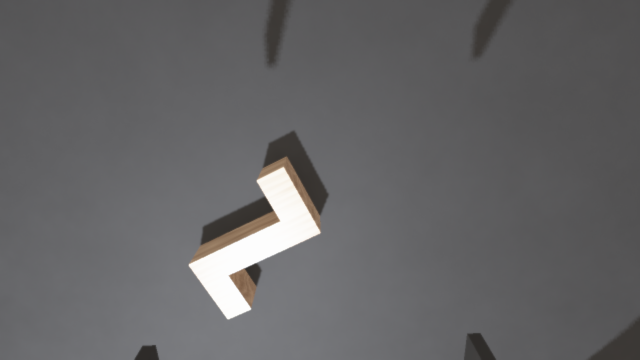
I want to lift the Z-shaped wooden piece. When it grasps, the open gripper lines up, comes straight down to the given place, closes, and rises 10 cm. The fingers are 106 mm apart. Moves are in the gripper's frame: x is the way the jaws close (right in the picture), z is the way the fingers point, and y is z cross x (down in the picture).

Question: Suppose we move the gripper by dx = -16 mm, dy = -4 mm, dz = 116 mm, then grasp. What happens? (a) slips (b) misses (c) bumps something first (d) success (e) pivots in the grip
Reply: d

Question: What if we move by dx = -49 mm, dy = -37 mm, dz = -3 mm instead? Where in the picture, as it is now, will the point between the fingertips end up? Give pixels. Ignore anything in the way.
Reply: [146, 276]

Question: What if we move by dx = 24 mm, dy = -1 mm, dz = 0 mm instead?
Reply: [380, 353]

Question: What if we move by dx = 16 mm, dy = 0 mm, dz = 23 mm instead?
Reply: [352, 310]
